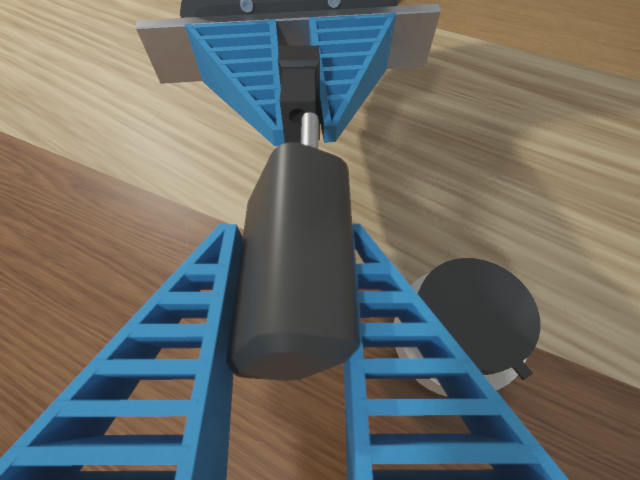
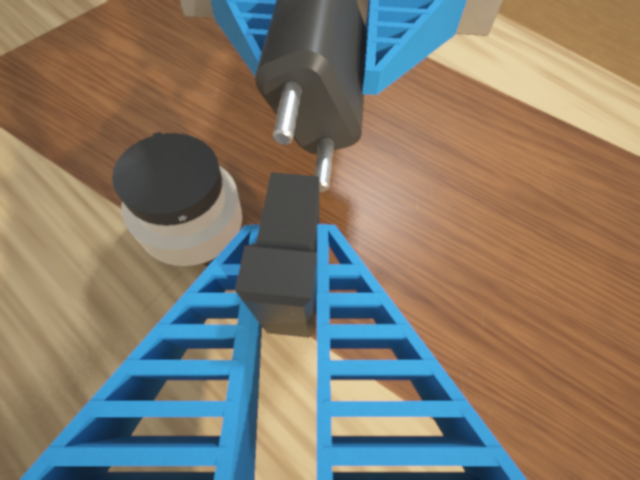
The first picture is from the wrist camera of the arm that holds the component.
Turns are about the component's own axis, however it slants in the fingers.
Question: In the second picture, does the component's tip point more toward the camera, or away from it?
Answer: Toward

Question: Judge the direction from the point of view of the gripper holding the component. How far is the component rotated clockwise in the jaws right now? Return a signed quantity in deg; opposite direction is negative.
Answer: 26.0

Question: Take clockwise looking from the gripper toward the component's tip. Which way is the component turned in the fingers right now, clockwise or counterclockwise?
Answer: Clockwise
